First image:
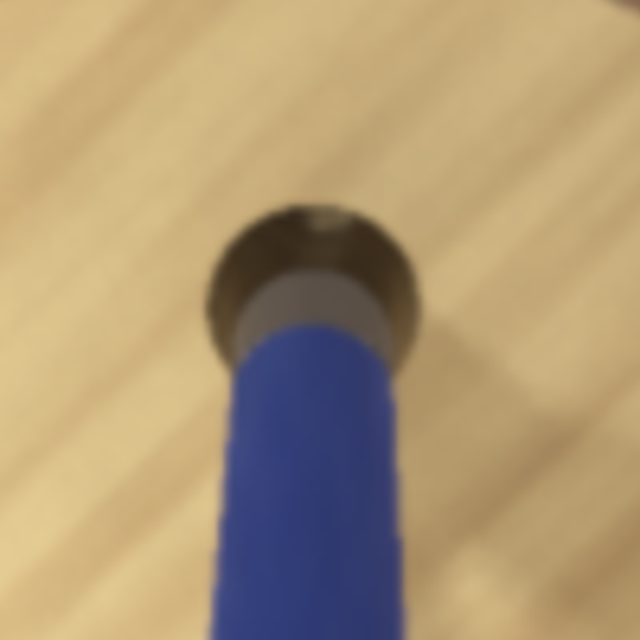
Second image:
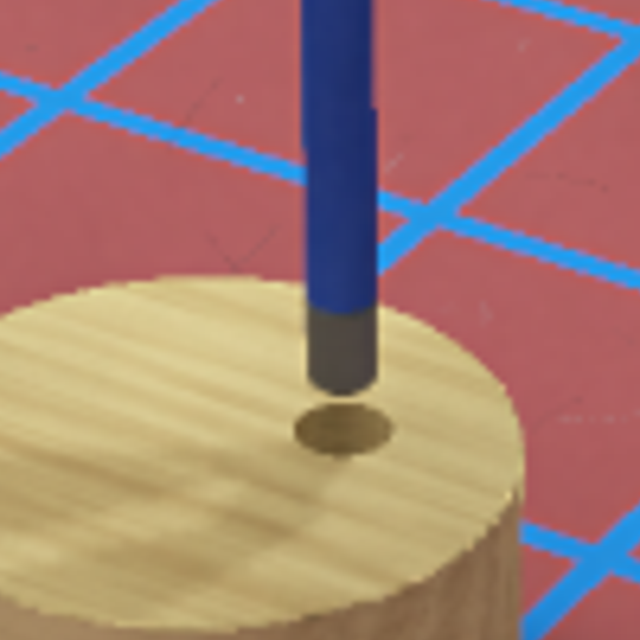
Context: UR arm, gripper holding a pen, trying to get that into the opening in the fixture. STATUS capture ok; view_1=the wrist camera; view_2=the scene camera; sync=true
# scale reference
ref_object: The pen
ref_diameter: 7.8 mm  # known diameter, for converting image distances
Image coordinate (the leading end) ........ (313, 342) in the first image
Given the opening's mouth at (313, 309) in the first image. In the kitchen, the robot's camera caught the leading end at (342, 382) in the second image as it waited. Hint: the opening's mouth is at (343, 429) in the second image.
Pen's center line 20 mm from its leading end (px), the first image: (311, 460)
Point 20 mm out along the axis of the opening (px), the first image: (311, 419)
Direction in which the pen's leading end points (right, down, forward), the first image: [0.02, -0.35, 0.94]
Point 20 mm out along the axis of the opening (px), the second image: (342, 272)
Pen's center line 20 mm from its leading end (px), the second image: (340, 224)
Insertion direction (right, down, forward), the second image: [-0.05, 0.81, 0.58]
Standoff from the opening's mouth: 6.0 mm
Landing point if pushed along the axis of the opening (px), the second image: (342, 429)
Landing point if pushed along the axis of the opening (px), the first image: (314, 311)
